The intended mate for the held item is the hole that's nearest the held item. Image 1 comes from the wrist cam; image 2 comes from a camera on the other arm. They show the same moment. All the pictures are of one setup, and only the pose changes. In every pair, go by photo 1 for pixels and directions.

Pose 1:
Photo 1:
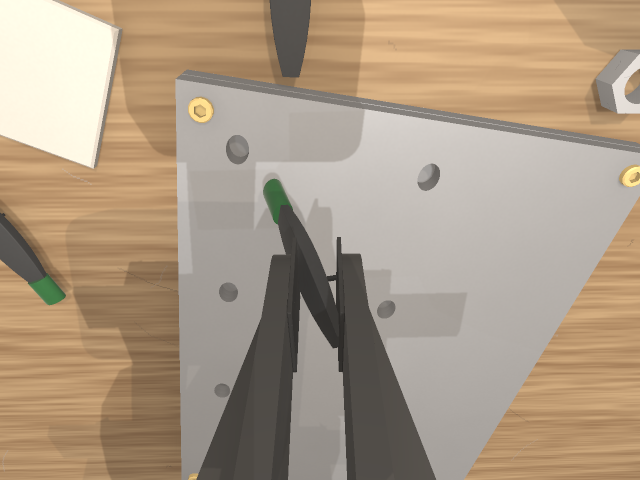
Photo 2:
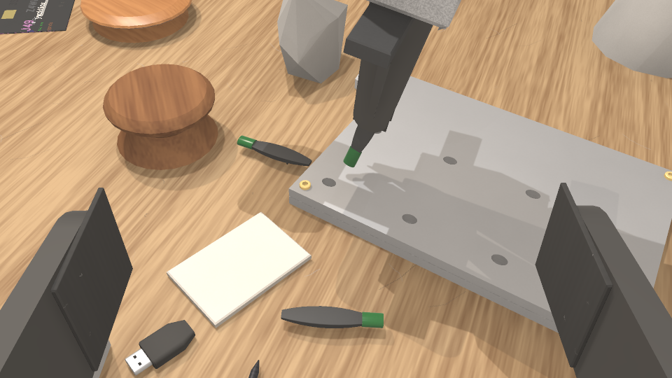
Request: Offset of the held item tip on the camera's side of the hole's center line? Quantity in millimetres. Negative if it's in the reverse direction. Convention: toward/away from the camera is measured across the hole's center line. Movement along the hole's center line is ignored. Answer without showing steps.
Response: -4
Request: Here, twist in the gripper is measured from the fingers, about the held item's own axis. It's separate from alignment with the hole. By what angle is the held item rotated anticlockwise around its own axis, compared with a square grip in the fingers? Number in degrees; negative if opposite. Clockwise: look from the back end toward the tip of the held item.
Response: -12
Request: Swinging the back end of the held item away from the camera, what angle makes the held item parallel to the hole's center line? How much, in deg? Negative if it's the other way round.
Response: -9
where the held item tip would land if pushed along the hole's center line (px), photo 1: (274, 175)

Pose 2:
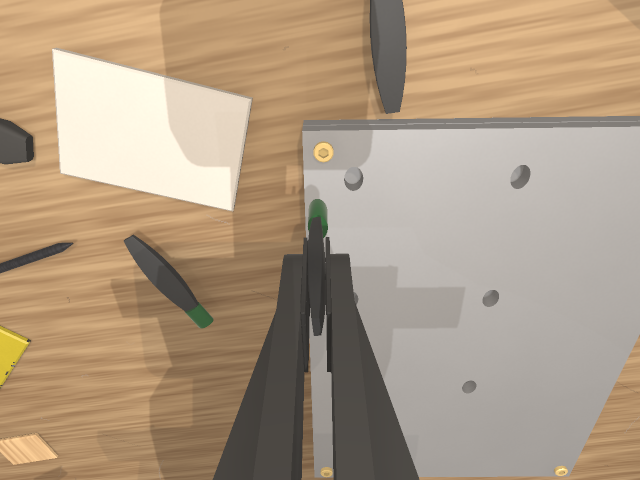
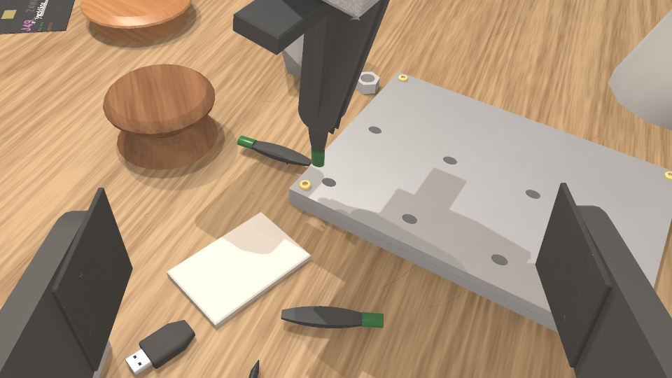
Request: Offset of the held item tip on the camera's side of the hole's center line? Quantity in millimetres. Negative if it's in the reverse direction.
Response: 1
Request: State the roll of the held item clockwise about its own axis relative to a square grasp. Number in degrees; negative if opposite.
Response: -5
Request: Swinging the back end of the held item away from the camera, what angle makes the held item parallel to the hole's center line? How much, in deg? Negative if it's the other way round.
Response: 0
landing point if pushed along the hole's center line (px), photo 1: (318, 177)

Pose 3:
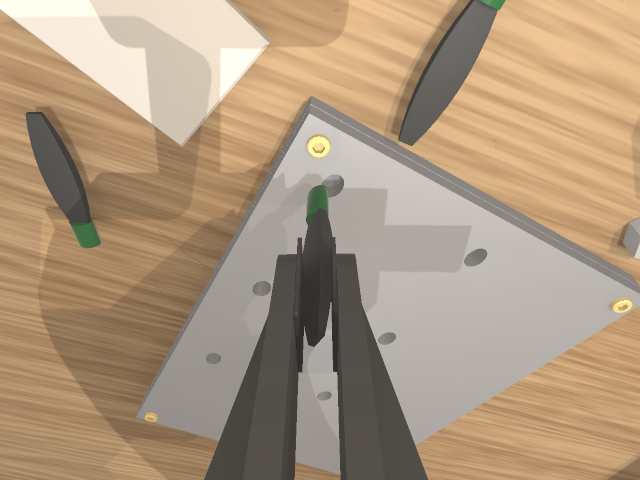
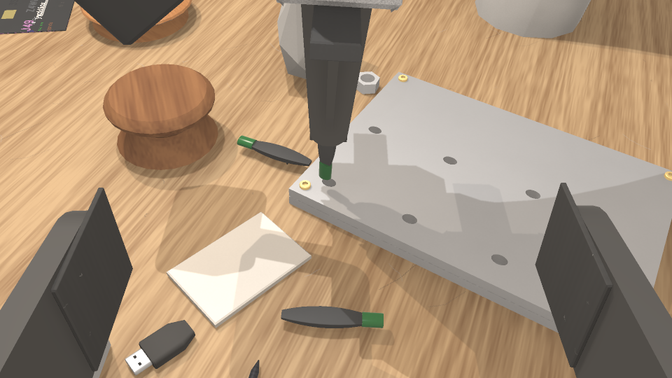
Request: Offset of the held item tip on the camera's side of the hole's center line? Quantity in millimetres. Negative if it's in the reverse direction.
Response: 2
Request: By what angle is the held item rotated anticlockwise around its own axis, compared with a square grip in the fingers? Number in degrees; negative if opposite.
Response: -29
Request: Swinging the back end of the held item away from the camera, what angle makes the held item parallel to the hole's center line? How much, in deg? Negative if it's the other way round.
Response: -1
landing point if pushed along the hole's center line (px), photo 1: (318, 179)
